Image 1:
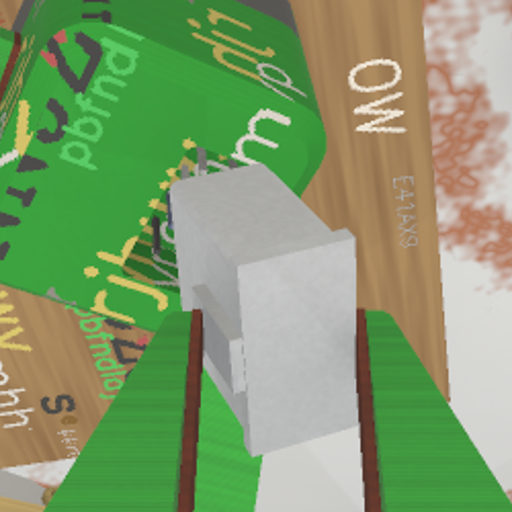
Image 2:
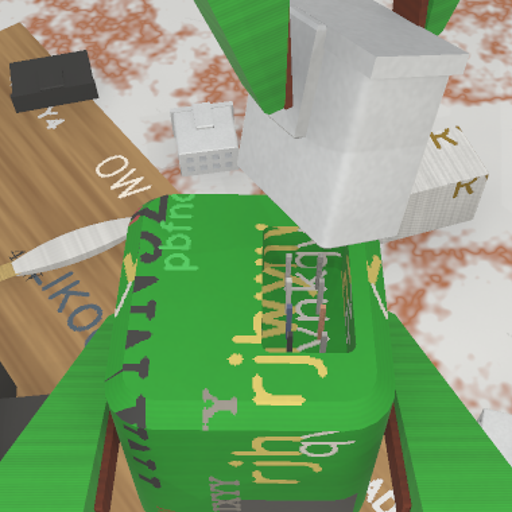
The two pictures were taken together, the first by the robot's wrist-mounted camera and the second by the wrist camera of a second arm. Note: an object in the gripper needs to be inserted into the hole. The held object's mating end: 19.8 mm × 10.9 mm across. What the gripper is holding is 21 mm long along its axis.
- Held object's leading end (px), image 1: (224, 254)
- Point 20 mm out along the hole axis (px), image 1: (208, 341)
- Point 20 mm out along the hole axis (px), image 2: (316, 164)
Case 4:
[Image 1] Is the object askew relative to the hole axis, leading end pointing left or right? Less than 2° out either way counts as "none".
Left
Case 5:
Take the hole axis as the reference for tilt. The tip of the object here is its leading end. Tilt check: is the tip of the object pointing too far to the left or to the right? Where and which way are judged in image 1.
left
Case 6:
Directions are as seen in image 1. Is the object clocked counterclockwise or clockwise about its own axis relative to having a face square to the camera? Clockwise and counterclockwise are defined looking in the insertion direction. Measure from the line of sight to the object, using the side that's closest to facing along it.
Clockwise
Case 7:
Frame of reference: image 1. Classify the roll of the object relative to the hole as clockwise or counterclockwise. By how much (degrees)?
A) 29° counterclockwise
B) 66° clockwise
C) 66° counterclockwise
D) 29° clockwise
A
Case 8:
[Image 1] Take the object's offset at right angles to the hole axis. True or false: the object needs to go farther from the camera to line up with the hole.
True
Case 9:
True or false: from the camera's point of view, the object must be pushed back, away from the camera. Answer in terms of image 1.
True
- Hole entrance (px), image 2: (306, 285)
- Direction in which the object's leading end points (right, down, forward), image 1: [-0.37, -0.47, 0.80]
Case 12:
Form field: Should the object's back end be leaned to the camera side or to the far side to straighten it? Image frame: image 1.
The back end should be leaned 9° to the far side.
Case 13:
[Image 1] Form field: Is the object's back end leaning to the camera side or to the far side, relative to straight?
The back end leans 9° to the camera side.
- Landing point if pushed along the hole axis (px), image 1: (217, 198)
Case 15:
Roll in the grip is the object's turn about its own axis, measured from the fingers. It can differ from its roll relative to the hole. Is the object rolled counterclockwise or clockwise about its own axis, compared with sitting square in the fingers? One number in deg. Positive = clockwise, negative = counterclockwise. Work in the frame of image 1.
-3
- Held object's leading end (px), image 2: (313, 199)
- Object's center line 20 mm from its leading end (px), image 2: (355, 25)
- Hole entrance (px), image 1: (196, 226)
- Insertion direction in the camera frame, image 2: [0.00, 0.58, 0.81]
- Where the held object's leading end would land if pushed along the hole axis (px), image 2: (308, 257)
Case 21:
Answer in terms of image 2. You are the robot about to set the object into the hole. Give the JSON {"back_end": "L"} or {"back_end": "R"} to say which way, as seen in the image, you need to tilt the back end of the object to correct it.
{"back_end": "L"}
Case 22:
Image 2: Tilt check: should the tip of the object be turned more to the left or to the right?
right
